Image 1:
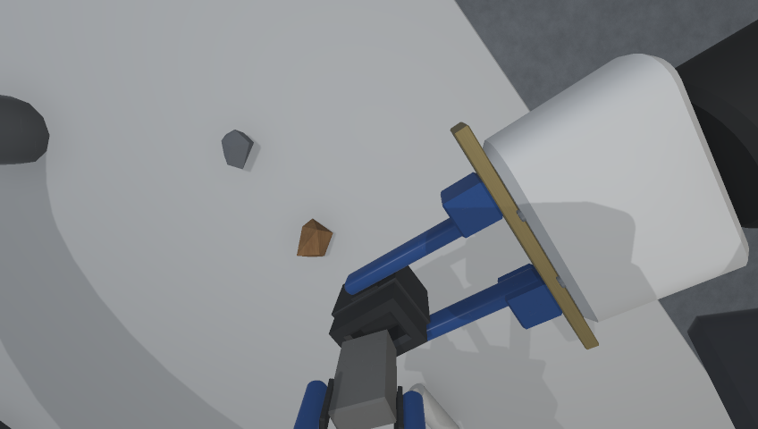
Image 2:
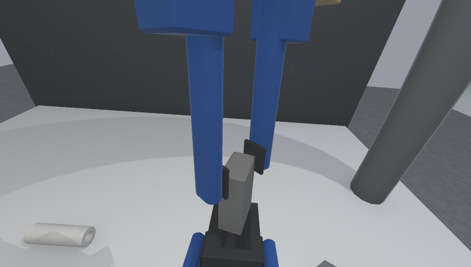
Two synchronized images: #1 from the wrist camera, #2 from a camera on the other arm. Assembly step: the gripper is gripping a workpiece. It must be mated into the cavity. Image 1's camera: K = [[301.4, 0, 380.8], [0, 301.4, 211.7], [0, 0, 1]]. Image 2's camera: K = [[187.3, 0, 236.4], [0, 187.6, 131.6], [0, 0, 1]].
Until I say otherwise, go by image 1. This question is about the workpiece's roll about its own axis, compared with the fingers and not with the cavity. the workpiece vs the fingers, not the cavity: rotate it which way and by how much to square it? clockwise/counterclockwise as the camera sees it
clockwise, 27°
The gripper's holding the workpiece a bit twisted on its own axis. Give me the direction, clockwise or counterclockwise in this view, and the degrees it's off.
Counterclockwise, 27°
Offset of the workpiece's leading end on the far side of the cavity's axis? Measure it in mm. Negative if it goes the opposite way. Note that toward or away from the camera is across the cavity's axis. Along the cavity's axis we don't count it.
2.4
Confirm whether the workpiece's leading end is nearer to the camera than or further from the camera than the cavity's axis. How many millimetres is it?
2.4 mm further
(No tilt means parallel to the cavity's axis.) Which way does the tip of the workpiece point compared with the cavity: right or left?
Left
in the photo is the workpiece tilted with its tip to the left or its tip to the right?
left
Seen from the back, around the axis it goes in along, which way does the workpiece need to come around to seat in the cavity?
Counterclockwise
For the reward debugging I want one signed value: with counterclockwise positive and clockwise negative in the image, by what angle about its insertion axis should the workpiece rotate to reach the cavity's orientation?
15°
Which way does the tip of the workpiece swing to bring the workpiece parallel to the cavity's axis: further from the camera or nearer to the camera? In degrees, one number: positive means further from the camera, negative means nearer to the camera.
-1
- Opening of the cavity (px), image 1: [377, 337]
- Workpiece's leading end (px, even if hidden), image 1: [369, 344]
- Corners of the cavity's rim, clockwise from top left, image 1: [349, 338], [389, 316], [406, 337], [366, 357]
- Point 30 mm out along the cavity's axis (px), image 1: [368, 397]
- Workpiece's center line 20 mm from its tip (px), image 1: [365, 382]
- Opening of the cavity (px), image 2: [234, 225]
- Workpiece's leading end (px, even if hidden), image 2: [235, 216]
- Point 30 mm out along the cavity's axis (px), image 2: [238, 178]
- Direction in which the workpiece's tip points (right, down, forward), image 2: [-0.04, 0.91, 0.42]
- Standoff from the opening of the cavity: 2.5 mm
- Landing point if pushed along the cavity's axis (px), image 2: [235, 219]
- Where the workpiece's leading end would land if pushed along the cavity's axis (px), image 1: [370, 340]
